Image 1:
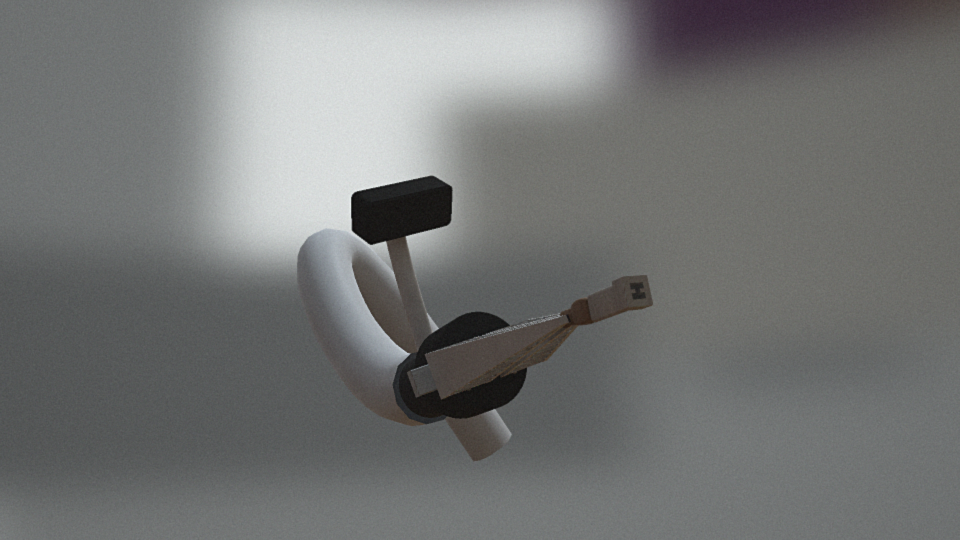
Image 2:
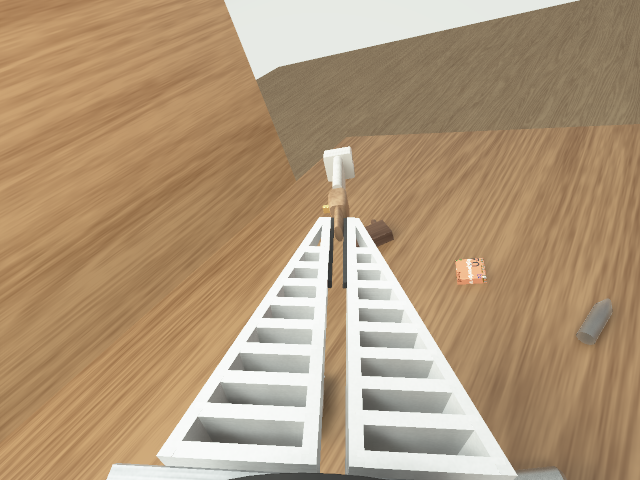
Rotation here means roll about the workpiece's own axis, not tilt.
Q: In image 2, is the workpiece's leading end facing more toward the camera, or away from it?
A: away
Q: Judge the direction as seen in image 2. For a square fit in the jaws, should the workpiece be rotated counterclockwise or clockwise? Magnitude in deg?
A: 11° clockwise
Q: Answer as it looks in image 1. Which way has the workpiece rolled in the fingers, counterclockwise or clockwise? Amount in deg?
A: 11° clockwise
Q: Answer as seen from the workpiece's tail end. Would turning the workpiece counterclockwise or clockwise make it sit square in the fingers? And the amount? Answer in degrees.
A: 11° clockwise
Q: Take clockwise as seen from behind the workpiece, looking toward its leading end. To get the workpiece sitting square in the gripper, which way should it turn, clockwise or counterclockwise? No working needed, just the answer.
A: clockwise
